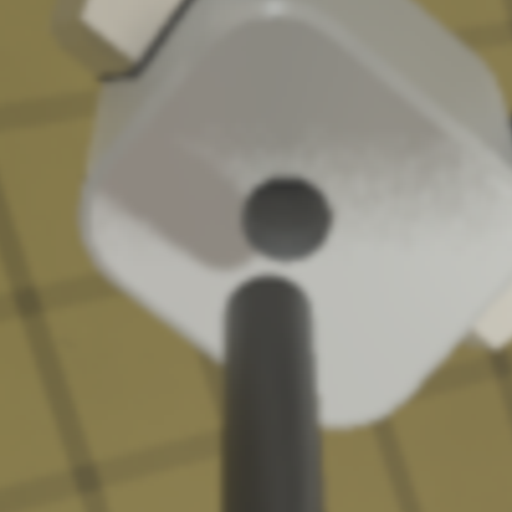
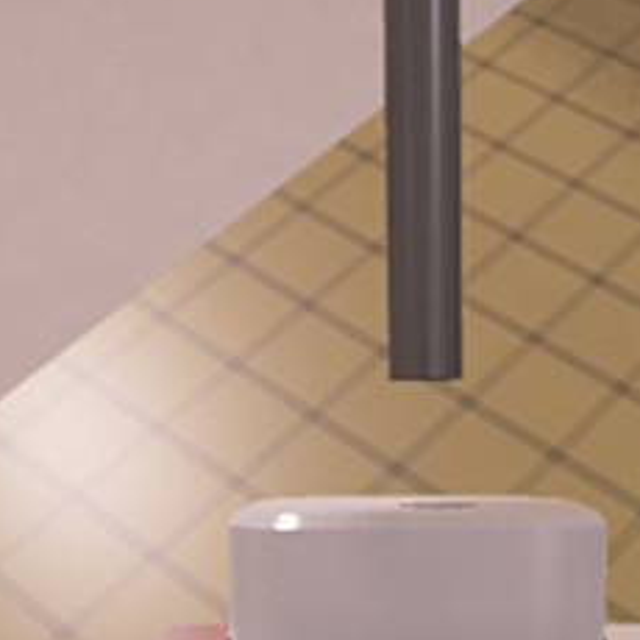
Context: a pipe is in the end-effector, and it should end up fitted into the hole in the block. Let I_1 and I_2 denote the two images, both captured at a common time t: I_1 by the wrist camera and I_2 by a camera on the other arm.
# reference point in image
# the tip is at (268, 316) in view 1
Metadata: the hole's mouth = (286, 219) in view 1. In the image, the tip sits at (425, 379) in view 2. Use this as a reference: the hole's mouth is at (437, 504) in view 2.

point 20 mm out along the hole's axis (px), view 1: (289, 328)
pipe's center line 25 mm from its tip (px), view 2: (422, 68)

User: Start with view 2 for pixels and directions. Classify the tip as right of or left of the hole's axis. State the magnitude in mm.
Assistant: left, 1.0 mm

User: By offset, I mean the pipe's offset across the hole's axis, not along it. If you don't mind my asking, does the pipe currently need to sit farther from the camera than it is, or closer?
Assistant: closer
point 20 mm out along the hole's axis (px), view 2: (438, 256)
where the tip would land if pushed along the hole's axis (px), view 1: (268, 261)

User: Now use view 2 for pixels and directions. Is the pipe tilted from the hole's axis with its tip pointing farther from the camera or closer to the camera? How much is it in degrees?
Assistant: closer, 0.2°
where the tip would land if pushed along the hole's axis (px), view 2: (425, 502)

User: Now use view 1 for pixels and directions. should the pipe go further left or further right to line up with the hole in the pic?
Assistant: further right

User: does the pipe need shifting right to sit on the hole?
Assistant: yes
